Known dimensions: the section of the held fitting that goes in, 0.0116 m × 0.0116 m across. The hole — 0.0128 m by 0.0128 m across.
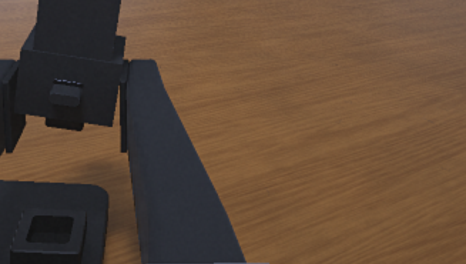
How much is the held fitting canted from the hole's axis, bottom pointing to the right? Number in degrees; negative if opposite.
-6

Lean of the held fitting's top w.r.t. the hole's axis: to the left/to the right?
right

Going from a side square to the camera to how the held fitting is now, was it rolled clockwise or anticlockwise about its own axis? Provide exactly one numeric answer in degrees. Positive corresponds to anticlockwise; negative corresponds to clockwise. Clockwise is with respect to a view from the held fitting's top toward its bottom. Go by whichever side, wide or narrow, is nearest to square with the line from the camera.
-4

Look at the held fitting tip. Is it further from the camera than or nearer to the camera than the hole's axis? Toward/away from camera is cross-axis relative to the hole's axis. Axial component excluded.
further

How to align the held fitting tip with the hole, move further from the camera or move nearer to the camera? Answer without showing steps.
nearer

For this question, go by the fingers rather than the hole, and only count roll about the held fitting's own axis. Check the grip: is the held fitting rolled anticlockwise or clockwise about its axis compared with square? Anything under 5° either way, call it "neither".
neither

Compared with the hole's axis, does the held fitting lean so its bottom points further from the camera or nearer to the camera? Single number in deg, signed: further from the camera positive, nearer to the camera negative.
4

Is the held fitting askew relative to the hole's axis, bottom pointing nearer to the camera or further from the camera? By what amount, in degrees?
further, 4°
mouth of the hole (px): [50, 229]
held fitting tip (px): [66, 119]
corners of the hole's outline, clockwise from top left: [33, 214], [74, 216], [68, 244], [24, 242]
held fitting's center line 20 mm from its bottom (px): [74, 61]
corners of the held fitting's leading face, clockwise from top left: [51, 108], [85, 113], [81, 131], [45, 126]
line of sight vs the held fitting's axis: 60°
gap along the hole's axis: 30.4 mm
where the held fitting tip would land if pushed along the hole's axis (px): [63, 206]
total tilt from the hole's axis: 7°
